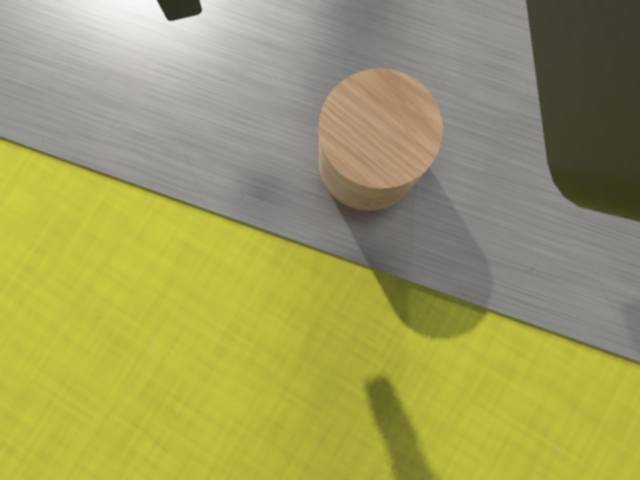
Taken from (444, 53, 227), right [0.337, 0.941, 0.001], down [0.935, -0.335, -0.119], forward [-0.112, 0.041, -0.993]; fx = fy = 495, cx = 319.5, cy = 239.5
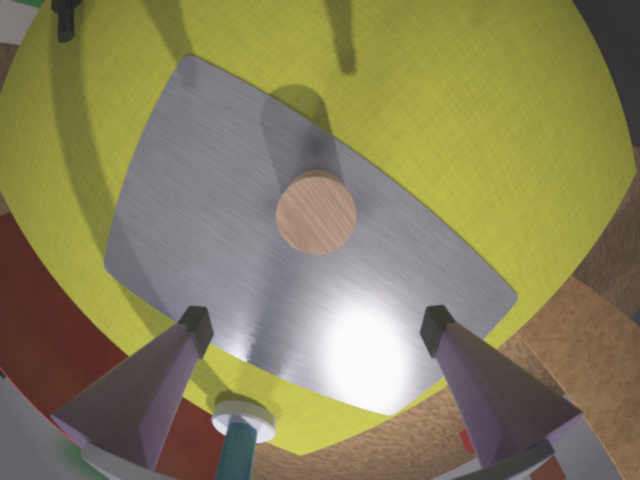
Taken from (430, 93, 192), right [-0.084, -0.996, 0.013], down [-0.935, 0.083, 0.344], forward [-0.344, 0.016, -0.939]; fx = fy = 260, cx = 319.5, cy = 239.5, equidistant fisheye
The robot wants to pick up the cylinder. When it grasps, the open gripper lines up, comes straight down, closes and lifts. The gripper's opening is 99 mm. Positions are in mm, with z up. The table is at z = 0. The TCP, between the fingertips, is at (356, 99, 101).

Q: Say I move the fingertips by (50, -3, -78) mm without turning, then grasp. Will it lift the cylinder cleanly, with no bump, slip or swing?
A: Yes.

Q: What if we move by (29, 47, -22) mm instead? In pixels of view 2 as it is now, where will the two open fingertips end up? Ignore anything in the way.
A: (141, 253) and (316, 255)

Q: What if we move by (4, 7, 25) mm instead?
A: (174, 350) and (427, 354)

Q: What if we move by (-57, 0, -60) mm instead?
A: (258, 333) and (387, 332)

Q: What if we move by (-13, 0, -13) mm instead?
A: (225, 325) and (411, 324)
